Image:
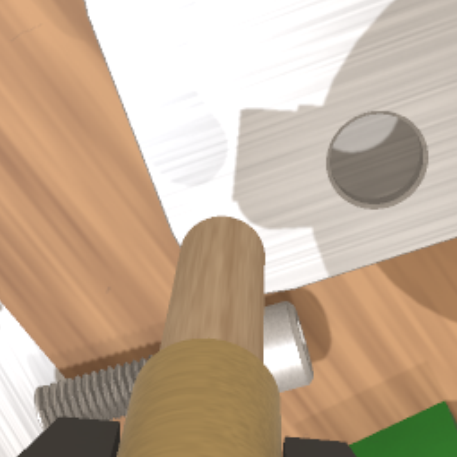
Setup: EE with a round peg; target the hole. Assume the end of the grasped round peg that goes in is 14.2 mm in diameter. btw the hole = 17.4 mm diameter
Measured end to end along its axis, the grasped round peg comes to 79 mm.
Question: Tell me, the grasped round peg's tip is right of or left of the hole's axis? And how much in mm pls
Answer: left, 29.8 mm

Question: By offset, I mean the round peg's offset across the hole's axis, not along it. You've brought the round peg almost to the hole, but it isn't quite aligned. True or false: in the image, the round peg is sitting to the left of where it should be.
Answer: True

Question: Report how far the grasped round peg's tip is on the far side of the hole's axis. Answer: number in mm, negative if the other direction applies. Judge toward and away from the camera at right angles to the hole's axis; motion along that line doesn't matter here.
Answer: 1.4

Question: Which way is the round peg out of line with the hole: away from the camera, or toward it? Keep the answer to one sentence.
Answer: It is out of line away from the camera.

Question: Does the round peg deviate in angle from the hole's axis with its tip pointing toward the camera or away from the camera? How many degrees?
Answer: toward, 2°
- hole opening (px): x=377, y=161
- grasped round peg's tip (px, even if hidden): x=222, y=253
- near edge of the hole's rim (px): x=369, y=116
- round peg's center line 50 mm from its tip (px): x=205, y=406
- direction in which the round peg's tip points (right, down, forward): [0.08, -0.43, 0.90]
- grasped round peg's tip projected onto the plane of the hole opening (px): x=223, y=202
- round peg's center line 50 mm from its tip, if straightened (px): x=220, y=393
